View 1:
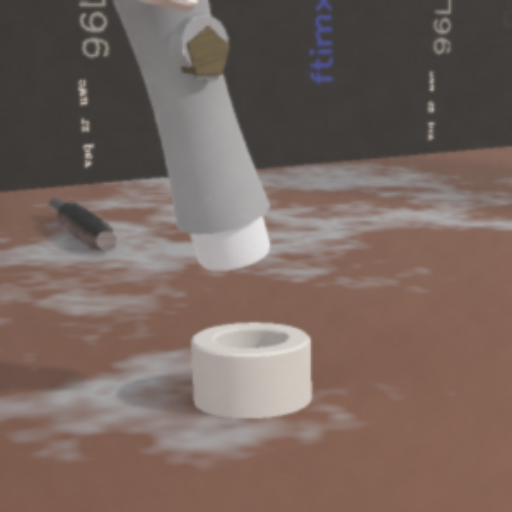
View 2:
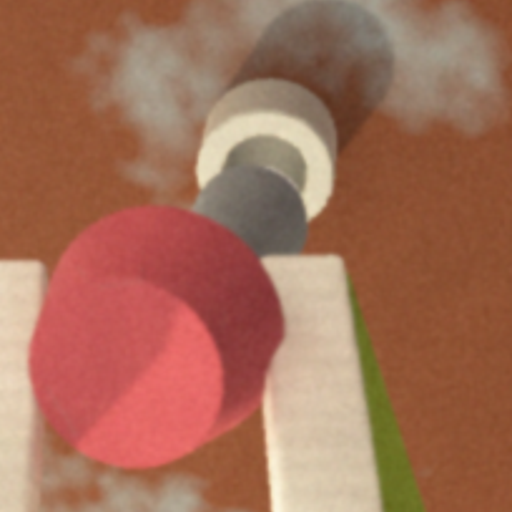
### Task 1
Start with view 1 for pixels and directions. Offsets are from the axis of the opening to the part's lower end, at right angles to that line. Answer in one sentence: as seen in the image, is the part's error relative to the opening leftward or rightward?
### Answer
Its error is leftward.
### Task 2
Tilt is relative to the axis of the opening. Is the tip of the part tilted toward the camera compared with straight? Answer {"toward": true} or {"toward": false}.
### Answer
{"toward": false}
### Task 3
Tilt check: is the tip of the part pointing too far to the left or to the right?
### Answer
right
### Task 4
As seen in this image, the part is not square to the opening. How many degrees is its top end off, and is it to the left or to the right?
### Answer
12 degrees, to the left
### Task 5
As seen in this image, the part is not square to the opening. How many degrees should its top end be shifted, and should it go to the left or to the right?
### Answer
12 degrees, to the right
